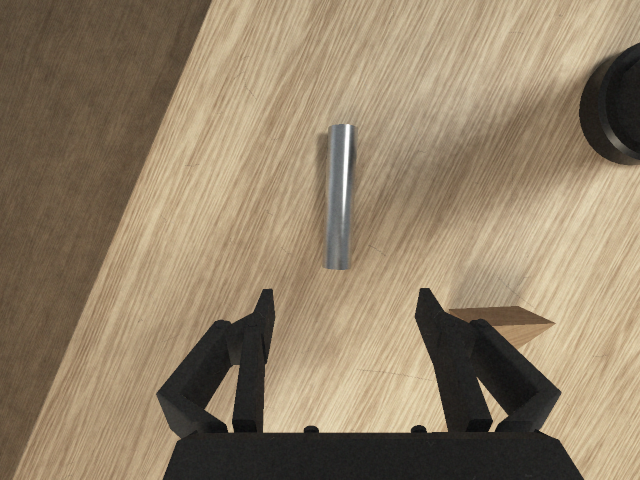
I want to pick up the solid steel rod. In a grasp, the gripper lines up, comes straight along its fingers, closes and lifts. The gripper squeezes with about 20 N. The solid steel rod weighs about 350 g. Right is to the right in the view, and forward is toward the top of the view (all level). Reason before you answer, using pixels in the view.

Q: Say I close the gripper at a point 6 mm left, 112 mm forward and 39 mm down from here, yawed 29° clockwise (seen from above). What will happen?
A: Open fingertips: (278, 88) and (385, 148)
Their height above the table: 47 mm
Way in: clear.
Between the pads: nothing. They close 22 mm short of it.
Answer: The fingers miss it, and close on air.
